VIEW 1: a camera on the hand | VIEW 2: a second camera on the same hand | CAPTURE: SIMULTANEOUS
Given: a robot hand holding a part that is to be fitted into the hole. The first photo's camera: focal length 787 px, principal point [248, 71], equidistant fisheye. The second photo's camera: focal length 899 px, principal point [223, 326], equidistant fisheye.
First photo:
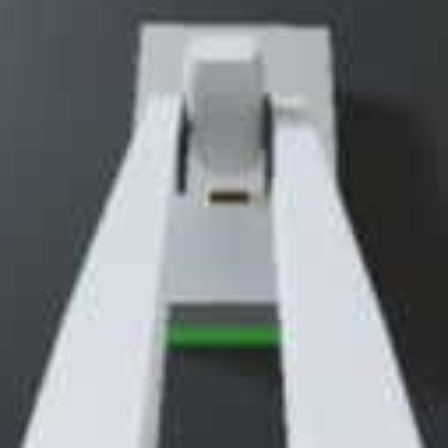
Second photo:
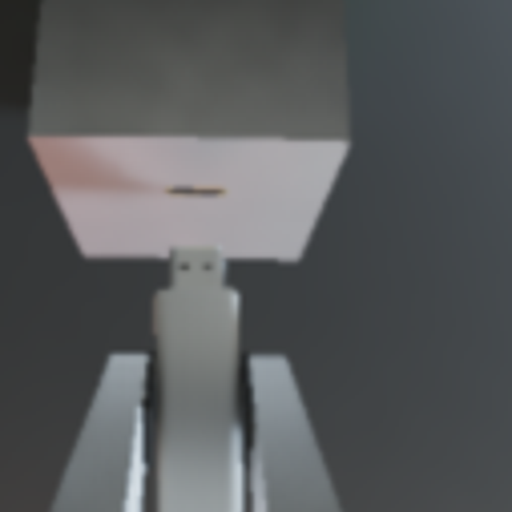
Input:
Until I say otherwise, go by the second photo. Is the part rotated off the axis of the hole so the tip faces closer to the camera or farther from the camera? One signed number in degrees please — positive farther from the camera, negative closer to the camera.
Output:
-2
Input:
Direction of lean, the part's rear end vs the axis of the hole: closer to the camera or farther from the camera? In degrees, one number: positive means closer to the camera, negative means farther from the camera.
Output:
-2
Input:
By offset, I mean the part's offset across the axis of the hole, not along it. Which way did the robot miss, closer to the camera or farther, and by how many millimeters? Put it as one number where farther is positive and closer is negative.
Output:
+1.8 mm
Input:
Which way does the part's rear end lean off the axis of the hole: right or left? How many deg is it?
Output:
Right, 2°
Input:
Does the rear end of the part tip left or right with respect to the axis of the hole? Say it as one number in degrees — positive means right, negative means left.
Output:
+2
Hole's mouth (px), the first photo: [229, 197]
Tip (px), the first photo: [229, 174]
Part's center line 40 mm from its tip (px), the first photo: [223, 71]
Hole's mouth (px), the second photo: [196, 191]
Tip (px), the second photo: [195, 247]
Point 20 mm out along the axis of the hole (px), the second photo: [193, 316]
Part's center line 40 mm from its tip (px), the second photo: [200, 506]
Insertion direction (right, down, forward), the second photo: [0.01, -0.98, 0.18]
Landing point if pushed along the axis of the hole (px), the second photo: [196, 195]
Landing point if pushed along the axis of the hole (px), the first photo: [228, 189]
